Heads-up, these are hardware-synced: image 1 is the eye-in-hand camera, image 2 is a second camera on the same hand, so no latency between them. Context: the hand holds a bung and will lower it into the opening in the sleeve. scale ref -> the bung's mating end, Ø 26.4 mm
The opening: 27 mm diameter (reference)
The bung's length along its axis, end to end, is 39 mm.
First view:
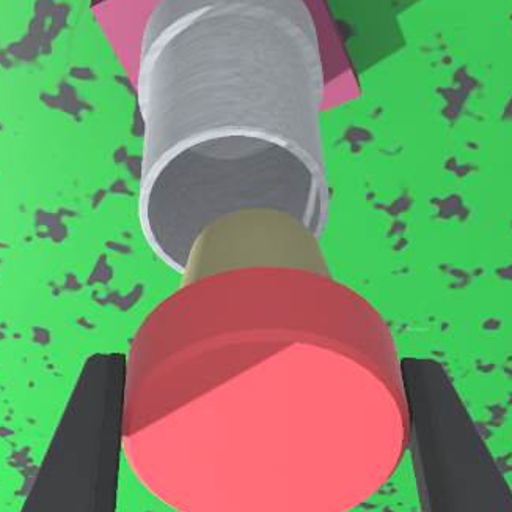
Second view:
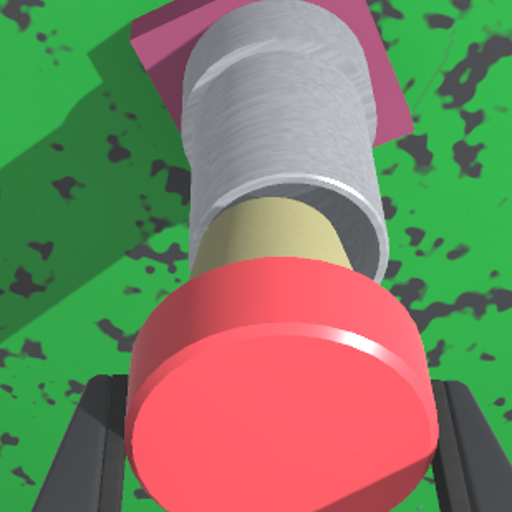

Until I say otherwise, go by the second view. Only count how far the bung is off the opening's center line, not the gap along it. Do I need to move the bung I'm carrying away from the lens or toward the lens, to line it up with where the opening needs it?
I need to move it away from the lens.
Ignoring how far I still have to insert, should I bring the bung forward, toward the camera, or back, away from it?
I should bring it back.
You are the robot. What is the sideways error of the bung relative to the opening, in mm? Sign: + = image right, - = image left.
-2.8 mm
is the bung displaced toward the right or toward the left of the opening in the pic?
toward the left
